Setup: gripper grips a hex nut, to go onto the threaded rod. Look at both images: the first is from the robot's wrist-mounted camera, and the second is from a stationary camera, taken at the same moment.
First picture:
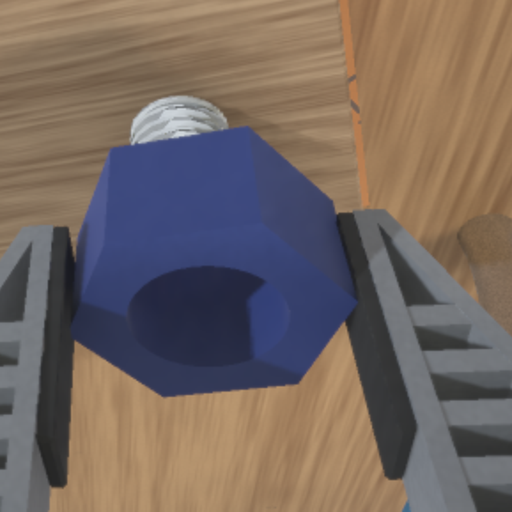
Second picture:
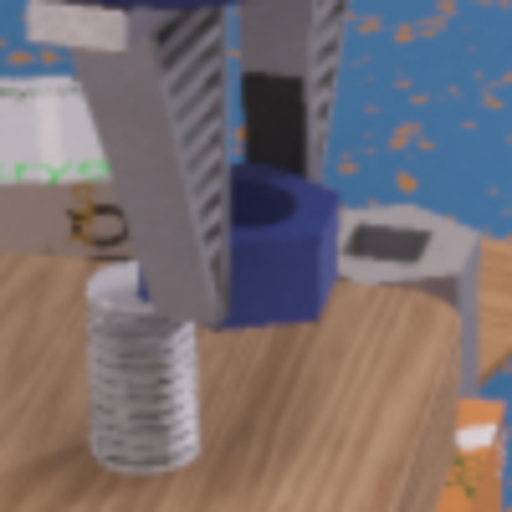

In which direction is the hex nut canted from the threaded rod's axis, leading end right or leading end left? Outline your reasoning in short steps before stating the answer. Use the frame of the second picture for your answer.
Leading end at (237, 288)
10 mm back along its center line: (239, 226)
If it were straight, that would be at (236, 226)
The difference has a component of 3.1 px right
At about 7.19 px/mm, that's 3.1 / 7.19 = 0.4 mm
Its tail end leans asin(0.4 / 10) = 2° that way, so its leading end points left
Answer: Left

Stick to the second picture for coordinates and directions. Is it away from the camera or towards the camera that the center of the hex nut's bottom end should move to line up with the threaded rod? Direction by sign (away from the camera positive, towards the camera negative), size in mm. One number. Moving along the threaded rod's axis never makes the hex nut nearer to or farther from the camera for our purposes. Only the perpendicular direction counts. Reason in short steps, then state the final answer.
The second picture: leading end at (237, 288), threaded rod at (140, 283)
The first picture: leading end at (201, 217), threaded rod at (191, 280)
Let g be the gap along the axis, d the offset away from the second picture's camera, and s the offset to the right in the second picture
s ≈ 13.7 mm
In the second picture it looks -0.9 mm out along the axis: 0.89 g + 0.45 d - 0.01 s = -0.9
In the first picture it looks 1.7 mm across the axis (right is positive): -0.93 d - 0.36 s = 1.7
Solving: g = 2.7 mm, d = -7.1 mm
Answer: +7.1

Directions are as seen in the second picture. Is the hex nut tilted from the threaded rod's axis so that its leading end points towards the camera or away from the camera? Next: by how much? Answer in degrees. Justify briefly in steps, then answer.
If it were straight, the hex nut would be seen about 63° from end-on
It's seen about 64° from end-on
Its tail end leans 64 - 63 = 1° away from the camera, so its leading end points towards the camera
Answer: Towards, 1°

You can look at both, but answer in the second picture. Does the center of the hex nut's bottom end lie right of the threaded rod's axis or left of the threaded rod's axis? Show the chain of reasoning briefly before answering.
Leading end at (237, 288), threaded rod at (140, 283)
Gap along the axis ≈ 2.7 mm
Pushed straight on, it lands at (237, 305)
Its miss has a component of 96.6 px right
Scale that way ≈ 7.05 px/mm
Offset = 96.6 / 7.05 = 13.7 mm
Answer: Right
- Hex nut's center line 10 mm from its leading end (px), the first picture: (205, 289)
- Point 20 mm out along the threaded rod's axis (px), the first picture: (203, 436)
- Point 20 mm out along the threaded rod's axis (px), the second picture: (137, 160)
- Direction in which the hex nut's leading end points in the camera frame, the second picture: [0.07, 0.92, 0.39]
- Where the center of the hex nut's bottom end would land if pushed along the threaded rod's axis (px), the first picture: (199, 199)
